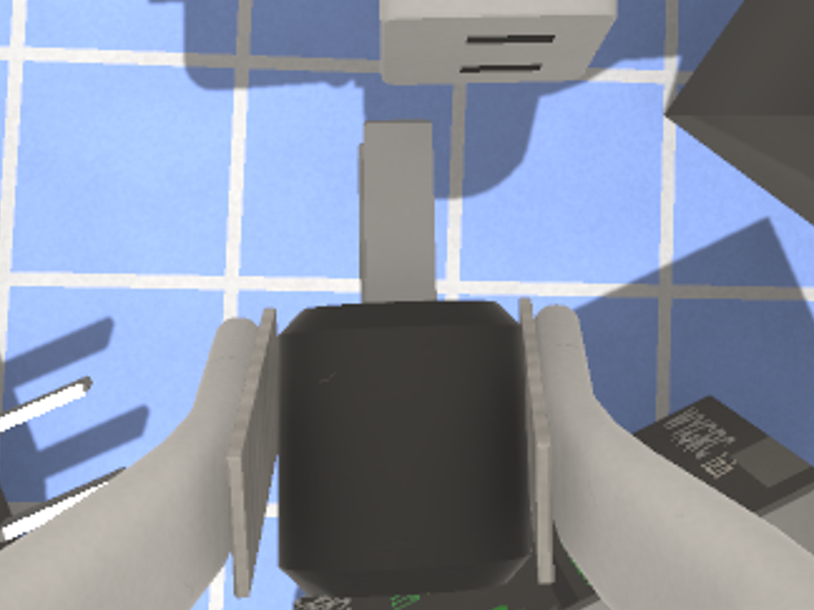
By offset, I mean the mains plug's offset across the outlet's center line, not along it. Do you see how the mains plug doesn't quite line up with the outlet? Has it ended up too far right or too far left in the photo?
It's ended up too far left.
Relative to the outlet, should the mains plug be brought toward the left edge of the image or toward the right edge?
It should be brought toward the right edge.
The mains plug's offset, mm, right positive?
-10.8 mm
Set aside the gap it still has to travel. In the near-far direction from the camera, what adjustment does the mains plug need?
Move it nearer the camera.
